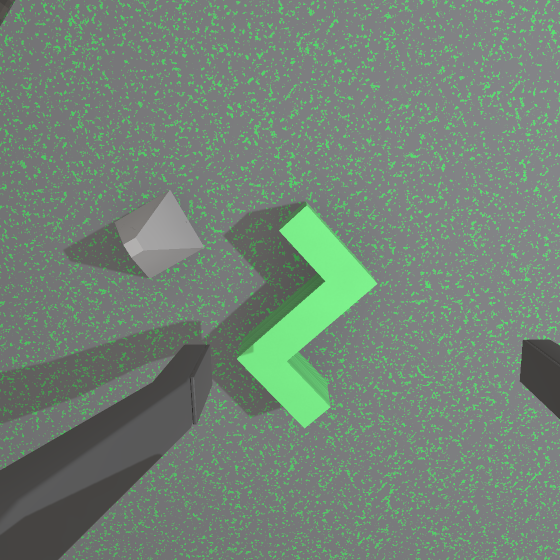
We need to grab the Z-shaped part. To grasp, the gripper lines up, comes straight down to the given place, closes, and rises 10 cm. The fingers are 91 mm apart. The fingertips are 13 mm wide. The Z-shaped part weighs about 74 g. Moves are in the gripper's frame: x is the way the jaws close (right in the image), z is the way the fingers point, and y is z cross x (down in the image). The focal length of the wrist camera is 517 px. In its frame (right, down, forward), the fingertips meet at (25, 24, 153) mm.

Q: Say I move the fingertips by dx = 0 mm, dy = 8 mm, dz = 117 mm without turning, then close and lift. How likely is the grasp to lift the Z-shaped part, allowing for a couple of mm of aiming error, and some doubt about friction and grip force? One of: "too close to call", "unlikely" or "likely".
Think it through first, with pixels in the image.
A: Open fingertips: (248, 295) and (423, 292)
Their height above the table: 13 mm
Way in: clear.
The fingers overlap it by 20 mm from their tips.
Width at the pads: 40 mm
Once gripped, the pads press on it head-on.
Weight: about 74 g
Center of mass: (305, 313), 14 mm horizontally from the middle of where it's gripped
The pads can hold that.
Answer: likely
